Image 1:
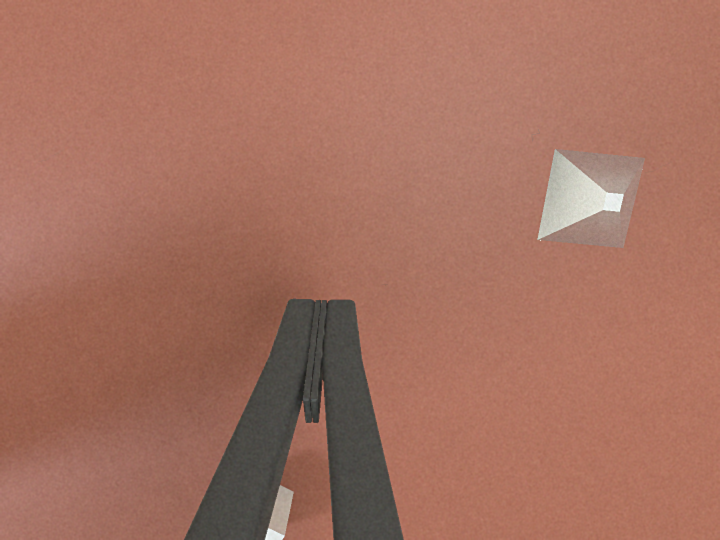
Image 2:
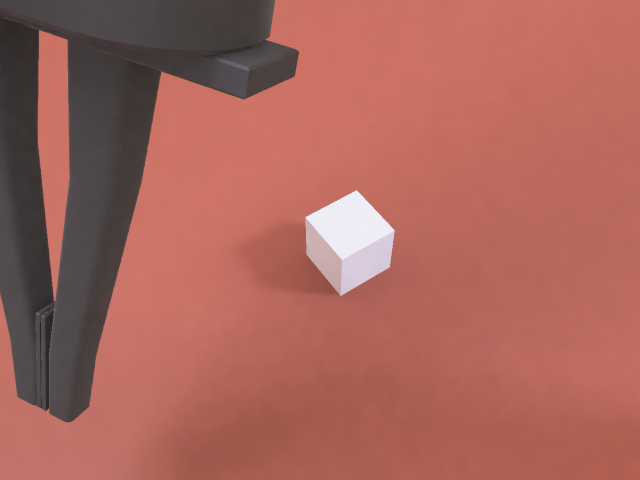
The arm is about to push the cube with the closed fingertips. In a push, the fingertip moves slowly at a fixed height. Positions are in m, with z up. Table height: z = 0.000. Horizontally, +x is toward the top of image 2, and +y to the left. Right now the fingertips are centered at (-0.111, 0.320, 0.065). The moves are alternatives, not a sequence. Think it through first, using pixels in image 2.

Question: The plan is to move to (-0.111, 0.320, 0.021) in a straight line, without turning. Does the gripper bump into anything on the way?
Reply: Path of the gripper's tip: (53, 399) to (93, 453)
Height above the table: 0.065 m to 0.021 m
Nothing is in the way.
Answer: No

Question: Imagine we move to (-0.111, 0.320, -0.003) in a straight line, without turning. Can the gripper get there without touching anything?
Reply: Path of the gripper's tip: (53, 399) to (110, 477)
Height above the table: 0.065 m to -0.003 m
After 0.064 m, a finger hits the table at (108, 460).
Answer: No.

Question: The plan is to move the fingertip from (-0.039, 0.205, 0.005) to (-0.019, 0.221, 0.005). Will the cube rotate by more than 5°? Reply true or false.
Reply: Center of mass: (348, 243)
Path: (412, 297) to (371, 259)
Looking along the push, its line passes 0.006 m right of the center of mass.
Pushing on the right turns it counterclockwise.
Answer: true
